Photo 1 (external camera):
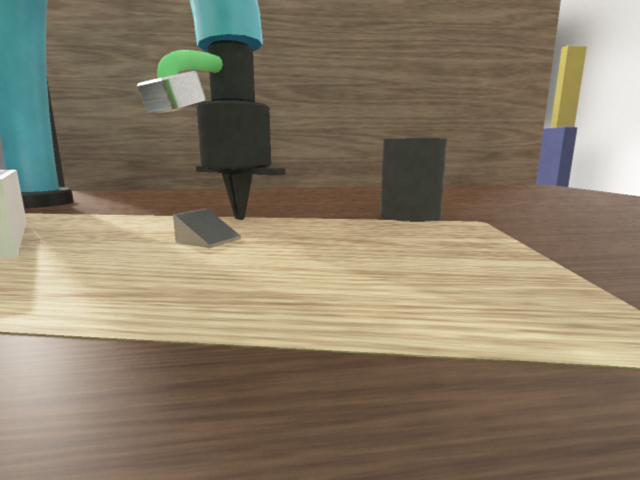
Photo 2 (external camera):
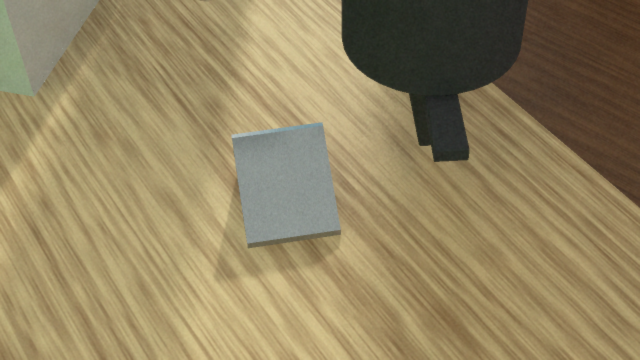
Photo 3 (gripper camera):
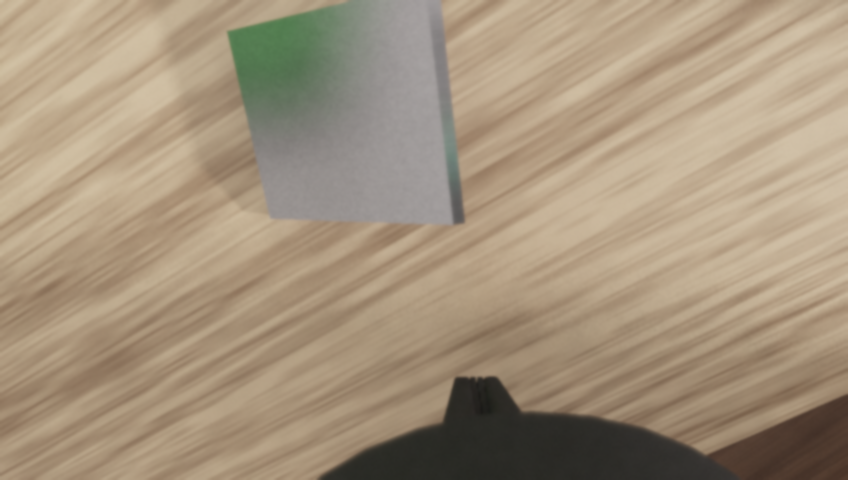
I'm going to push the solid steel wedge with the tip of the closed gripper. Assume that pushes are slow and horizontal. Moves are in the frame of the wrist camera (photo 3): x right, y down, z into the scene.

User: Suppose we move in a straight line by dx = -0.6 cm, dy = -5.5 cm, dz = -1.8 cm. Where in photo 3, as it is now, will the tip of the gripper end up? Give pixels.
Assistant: (453, 116)

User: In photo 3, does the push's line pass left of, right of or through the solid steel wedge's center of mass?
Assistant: Right of it

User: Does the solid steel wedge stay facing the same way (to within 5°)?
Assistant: No.

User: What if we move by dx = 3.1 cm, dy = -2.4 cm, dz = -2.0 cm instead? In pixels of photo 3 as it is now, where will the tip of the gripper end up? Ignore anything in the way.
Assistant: (656, 281)
